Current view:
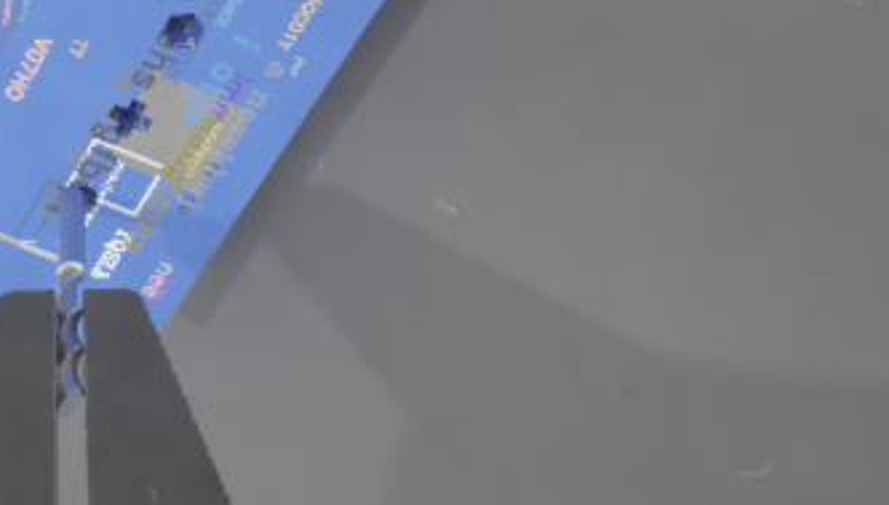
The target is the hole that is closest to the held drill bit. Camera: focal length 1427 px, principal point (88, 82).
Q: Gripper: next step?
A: Swing the held drill bit's back end 11° away from the camera, pivoting on its leading end. Shift the held drill bit 0.13 cm right and 0.07 cm away from the camera. Then slide it straight in.

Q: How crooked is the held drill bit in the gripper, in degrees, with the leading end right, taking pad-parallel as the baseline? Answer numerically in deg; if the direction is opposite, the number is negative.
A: 1

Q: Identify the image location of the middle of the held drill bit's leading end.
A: (72, 197)

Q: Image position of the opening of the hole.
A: (81, 199)

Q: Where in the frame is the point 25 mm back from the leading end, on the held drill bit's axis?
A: (71, 280)

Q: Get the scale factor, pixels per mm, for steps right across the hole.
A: 7.2

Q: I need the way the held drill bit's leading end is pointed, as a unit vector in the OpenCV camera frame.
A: [0.00, -0.33, 0.94]

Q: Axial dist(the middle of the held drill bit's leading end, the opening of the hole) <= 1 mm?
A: yes

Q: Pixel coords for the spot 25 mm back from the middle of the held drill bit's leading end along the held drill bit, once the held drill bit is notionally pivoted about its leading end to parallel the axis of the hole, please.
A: (74, 312)

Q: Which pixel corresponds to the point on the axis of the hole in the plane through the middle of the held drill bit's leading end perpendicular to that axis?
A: (81, 201)

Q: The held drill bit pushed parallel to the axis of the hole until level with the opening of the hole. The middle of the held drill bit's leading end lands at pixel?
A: (72, 195)

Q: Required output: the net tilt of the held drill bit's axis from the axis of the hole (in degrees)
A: 11
